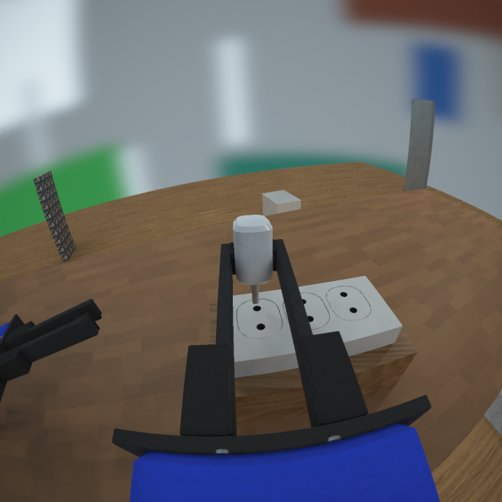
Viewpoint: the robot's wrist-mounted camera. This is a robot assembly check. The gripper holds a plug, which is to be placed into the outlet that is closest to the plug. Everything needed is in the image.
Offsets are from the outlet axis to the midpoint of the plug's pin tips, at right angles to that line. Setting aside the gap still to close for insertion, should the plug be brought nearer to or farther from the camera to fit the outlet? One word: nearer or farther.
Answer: nearer
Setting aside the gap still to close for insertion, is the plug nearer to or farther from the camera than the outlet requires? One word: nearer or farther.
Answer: farther
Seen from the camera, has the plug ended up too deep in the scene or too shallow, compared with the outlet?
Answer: Too deep
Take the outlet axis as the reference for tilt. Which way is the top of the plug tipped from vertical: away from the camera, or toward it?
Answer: away
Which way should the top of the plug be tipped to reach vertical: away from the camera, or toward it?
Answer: toward
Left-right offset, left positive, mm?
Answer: 1.9 mm
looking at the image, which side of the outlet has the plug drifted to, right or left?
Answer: left
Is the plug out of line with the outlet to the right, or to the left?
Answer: left
